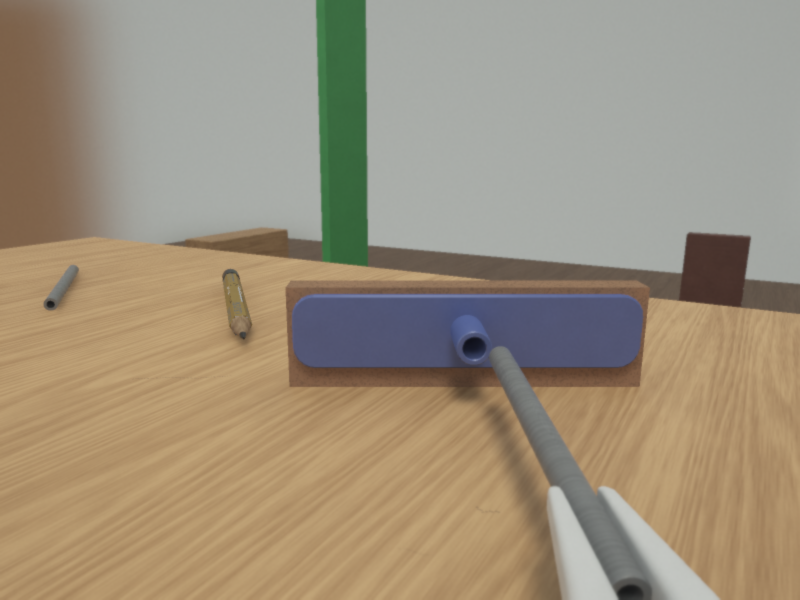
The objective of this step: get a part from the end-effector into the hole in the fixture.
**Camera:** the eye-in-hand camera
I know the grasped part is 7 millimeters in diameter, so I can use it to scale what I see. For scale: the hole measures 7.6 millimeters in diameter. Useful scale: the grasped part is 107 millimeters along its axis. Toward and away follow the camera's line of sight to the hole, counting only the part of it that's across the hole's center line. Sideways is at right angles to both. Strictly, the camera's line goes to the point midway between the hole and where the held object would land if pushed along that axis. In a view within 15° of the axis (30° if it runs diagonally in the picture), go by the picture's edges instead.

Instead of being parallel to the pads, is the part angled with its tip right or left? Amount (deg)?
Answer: 0°
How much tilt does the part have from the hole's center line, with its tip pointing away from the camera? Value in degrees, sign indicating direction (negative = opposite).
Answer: -1
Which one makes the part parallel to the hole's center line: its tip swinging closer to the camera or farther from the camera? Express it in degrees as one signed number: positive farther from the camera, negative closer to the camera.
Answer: 1
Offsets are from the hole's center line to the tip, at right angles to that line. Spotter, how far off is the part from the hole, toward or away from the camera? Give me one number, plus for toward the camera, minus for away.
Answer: -3.5 mm
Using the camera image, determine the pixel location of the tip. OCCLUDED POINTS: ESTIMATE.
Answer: (500, 356)
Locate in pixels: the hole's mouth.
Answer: (474, 348)
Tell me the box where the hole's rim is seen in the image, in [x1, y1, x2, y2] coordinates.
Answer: [462, 337, 486, 359]
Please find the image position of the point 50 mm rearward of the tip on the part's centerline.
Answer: (538, 427)
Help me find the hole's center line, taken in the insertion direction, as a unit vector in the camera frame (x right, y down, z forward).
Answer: [0.00, -0.25, 0.97]
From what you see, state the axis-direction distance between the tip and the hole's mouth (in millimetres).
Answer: 7.0 mm
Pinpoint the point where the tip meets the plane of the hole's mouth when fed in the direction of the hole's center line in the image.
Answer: (496, 349)
